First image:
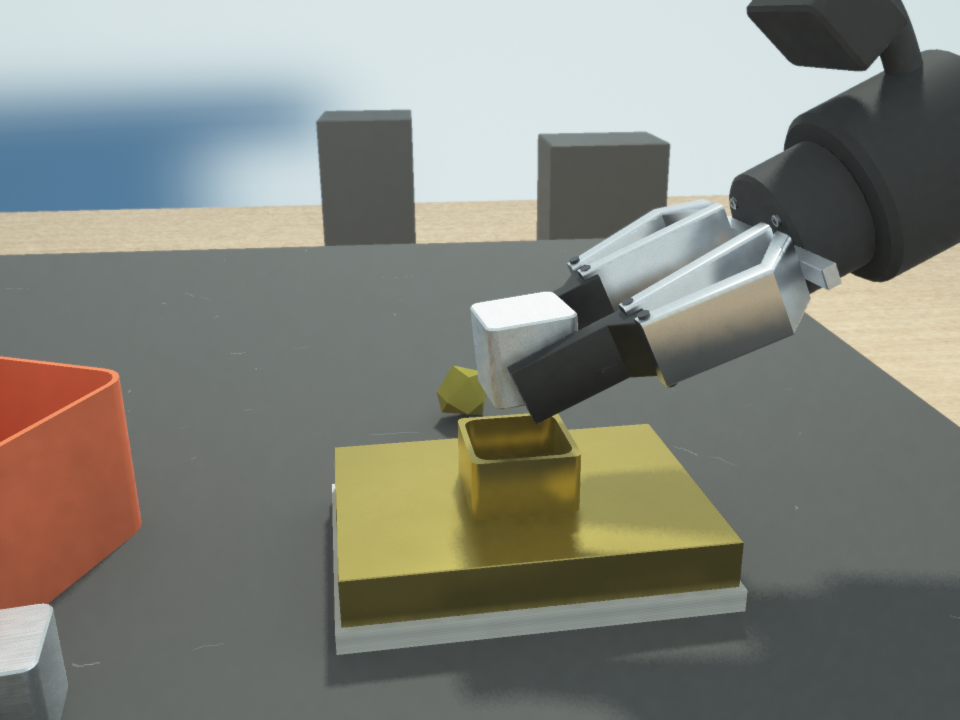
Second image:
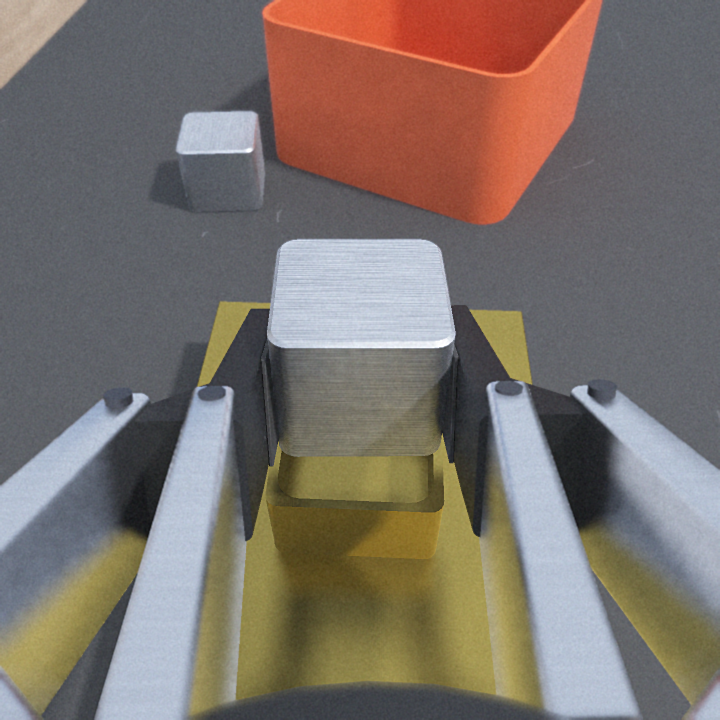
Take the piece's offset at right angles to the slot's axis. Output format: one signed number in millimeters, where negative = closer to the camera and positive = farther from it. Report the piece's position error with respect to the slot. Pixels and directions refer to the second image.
-5
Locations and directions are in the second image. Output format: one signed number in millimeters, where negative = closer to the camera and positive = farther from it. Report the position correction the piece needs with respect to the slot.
5
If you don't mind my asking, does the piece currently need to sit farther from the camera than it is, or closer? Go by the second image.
farther
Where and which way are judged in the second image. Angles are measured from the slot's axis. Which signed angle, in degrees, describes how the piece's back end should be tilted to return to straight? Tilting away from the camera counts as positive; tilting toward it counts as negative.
-5°
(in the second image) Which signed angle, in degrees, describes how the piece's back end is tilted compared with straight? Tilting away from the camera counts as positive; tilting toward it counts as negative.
+5°
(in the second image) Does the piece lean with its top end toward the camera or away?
away
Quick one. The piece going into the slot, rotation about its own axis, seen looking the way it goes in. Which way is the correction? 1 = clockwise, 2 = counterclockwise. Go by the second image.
1
